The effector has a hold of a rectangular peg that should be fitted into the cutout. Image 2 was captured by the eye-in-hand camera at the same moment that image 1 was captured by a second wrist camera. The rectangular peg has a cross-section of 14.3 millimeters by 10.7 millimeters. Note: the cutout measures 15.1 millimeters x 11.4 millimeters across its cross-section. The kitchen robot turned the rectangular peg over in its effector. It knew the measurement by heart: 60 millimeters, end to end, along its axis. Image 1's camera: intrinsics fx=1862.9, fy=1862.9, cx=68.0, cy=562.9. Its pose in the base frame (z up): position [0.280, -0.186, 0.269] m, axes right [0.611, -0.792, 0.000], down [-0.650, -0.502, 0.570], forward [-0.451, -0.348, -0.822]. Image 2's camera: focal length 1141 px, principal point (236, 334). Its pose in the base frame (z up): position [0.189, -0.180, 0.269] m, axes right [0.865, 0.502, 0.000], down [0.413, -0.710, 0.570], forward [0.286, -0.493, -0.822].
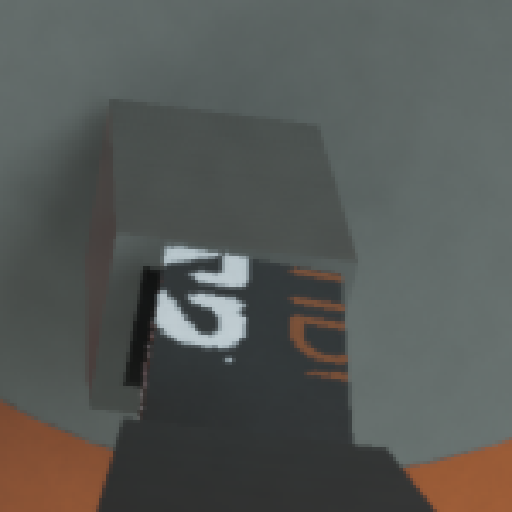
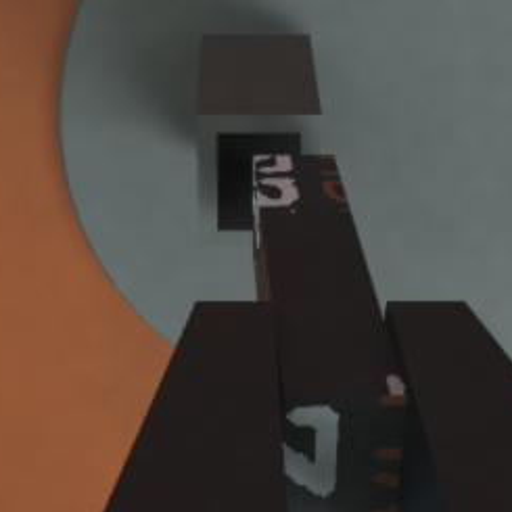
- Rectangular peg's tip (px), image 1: (241, 319)
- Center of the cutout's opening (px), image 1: (220, 337)
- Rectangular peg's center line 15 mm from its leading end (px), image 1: (238, 403)
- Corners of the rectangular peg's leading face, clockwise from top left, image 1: (166, 245), (341, 273), (314, 390), (145, 362)
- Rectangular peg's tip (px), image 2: (292, 205)
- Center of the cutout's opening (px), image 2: (258, 183)
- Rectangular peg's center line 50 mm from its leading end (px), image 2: (330, 403)
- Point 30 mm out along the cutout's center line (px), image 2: (262, 301)
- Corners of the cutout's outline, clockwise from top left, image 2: (216, 133), (301, 133), (297, 230), (217, 230)
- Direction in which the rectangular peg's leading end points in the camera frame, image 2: [-0.03, -0.48, 0.88]
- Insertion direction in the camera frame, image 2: [0.00, -0.57, 0.82]
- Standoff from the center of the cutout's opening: 0.53 cm
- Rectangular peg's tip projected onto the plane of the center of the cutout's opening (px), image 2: (290, 187)
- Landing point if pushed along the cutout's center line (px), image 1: (237, 290)

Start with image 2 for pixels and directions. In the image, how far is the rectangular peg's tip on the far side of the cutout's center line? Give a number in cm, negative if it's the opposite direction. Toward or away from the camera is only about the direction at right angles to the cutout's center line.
0.10

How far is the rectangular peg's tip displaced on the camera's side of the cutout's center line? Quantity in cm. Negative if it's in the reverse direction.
-0.10

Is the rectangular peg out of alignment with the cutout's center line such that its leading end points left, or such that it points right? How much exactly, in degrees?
Left, 2°

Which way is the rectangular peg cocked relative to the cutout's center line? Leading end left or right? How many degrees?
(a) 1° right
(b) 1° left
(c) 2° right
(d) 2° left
d

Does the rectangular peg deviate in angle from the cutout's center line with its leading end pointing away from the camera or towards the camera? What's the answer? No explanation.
Away

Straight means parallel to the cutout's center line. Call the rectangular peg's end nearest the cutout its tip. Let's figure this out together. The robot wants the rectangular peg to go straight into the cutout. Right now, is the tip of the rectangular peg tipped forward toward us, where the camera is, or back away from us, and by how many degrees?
Back away from us, 6 degrees.

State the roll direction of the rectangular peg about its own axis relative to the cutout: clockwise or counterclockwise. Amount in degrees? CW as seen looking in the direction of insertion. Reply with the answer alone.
0°

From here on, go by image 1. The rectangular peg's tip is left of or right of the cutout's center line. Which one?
Right
